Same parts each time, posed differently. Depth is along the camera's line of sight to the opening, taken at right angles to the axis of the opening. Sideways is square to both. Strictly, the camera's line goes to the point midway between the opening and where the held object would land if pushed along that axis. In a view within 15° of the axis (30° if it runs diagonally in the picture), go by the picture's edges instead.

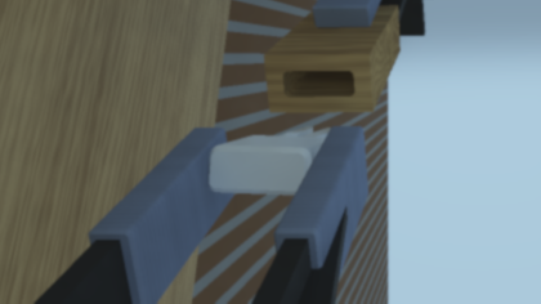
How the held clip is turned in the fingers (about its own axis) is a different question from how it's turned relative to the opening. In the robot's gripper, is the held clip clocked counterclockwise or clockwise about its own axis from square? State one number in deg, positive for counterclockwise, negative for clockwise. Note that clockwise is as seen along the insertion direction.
-1
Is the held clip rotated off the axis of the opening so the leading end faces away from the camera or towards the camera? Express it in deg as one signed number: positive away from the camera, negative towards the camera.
15
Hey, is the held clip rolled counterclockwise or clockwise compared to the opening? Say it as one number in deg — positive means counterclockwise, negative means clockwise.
0
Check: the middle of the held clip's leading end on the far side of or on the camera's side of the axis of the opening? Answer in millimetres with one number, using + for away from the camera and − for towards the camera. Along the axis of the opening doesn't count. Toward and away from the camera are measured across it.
10.0
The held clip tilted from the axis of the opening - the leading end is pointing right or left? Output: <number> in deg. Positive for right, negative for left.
16
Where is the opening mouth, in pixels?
(318, 83)
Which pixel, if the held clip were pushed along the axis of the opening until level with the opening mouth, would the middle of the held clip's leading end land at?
(337, 133)
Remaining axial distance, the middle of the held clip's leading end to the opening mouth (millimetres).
3.0 mm

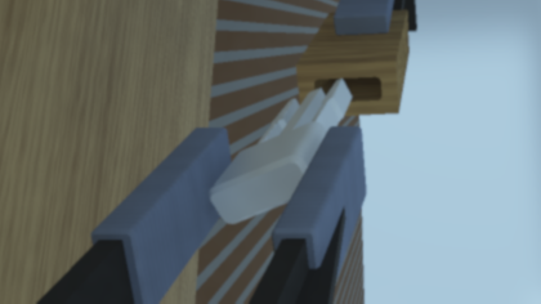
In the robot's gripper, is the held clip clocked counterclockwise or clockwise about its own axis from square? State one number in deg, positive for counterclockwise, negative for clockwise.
23
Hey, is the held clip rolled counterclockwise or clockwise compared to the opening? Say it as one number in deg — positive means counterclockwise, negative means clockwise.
23
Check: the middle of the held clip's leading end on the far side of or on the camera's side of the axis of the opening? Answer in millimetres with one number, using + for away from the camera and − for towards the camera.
-0.9
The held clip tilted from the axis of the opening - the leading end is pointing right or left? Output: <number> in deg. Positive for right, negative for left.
4
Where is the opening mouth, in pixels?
(348, 89)
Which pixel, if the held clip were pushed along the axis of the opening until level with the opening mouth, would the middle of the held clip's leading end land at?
(329, 80)
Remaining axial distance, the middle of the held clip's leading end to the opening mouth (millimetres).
11.3 mm

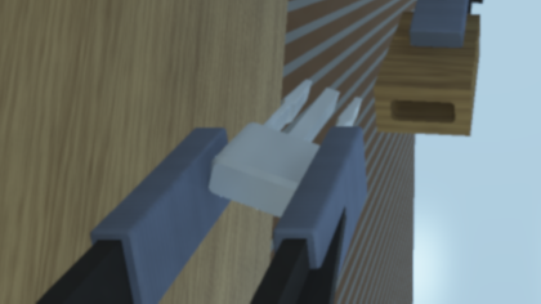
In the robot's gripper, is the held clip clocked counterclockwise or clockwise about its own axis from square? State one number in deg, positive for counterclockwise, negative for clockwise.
-19
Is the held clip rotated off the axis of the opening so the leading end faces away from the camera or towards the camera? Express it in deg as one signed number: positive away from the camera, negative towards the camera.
8
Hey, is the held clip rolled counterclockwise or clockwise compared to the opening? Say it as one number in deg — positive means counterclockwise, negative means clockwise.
-17
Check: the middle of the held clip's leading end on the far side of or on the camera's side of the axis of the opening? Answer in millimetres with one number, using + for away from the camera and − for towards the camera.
-4.2
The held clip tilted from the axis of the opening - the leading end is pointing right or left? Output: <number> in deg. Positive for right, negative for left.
6
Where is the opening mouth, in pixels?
(422, 111)
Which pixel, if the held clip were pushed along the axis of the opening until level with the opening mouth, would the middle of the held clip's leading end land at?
(343, 72)
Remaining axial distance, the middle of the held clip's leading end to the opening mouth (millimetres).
12.1 mm

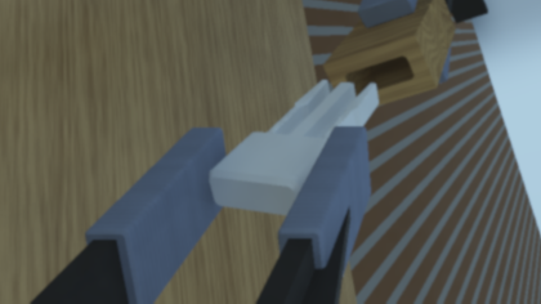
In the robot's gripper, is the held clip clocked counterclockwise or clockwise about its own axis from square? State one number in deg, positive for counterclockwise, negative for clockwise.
4
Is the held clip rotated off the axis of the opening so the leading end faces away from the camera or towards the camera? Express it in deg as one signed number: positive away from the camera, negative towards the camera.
-9
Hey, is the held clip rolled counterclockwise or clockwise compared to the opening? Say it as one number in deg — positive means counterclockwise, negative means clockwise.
-16
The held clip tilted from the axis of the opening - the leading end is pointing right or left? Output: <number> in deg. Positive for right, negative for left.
8
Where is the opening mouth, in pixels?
(379, 76)
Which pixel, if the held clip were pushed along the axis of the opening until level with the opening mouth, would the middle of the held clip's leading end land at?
(360, 75)
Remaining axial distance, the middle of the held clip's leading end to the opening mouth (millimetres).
9.7 mm

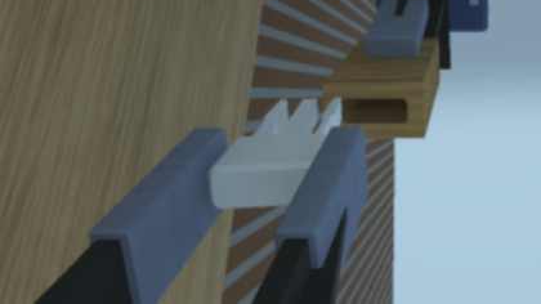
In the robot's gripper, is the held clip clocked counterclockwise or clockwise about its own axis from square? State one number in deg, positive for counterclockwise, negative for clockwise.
0
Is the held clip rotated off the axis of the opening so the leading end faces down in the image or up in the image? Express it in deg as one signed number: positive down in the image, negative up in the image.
1
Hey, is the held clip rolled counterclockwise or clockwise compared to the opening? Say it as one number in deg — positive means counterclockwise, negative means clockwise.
0
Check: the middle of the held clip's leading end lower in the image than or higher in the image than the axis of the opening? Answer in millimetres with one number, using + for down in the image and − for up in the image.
-3.8
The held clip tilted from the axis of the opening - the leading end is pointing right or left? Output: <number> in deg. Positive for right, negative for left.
-5
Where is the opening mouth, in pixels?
(374, 111)
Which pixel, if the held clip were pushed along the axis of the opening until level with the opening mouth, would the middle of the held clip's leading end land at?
(320, 98)
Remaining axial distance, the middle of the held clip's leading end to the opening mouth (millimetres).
7.9 mm
